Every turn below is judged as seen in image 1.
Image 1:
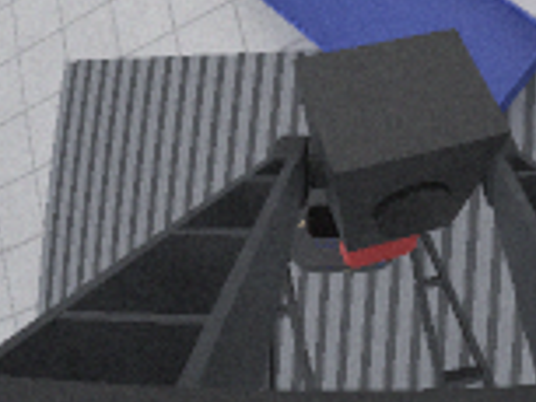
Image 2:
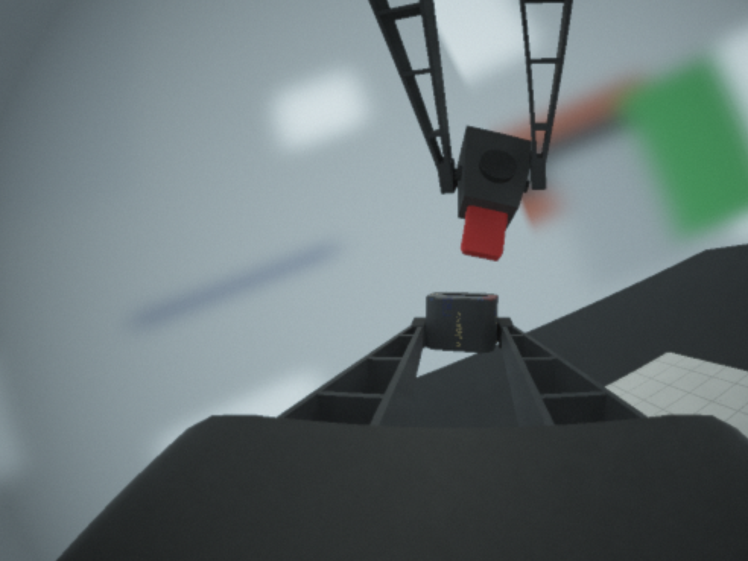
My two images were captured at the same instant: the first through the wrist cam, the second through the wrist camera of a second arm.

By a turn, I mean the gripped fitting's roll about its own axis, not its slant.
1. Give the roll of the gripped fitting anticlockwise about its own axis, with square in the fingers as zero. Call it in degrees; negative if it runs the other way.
19
